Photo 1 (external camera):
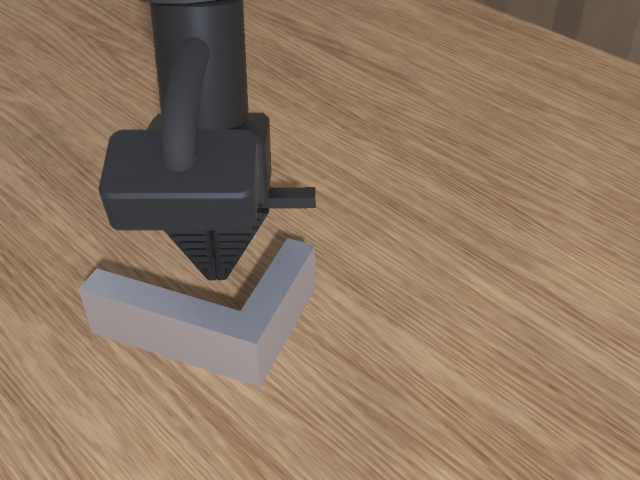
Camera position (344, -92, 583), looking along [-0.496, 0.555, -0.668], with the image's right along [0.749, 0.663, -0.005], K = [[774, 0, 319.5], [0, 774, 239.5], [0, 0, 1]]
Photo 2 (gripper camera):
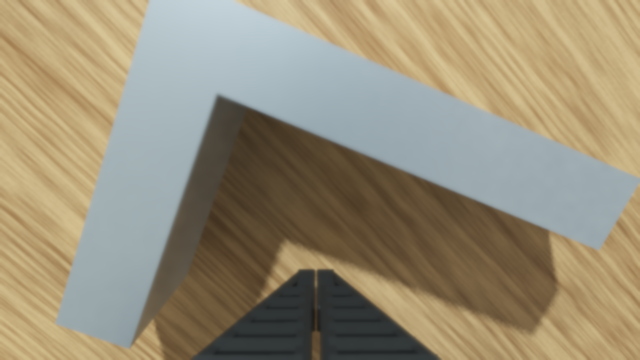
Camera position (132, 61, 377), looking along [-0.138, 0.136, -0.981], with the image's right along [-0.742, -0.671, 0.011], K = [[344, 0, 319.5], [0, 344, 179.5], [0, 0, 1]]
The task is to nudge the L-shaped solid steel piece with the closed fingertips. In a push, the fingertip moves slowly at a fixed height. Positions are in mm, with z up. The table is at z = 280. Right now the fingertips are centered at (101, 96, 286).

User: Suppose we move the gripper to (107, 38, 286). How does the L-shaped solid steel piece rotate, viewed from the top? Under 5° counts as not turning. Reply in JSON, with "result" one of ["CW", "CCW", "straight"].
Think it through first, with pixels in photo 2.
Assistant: The push goes from (316, 280) to (448, 110).
In photo 2, it goes mostly up.
The center of mass is at (300, 148). Projected to the push's height, it's at (302, 144).
The push's line passes right of the center of mass.
Pushing up, right of the center of mass, turns it counterclockwise.
Answer: {"result": "CCW"}

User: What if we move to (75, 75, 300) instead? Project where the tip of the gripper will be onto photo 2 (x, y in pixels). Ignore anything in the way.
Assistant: (450, 311)
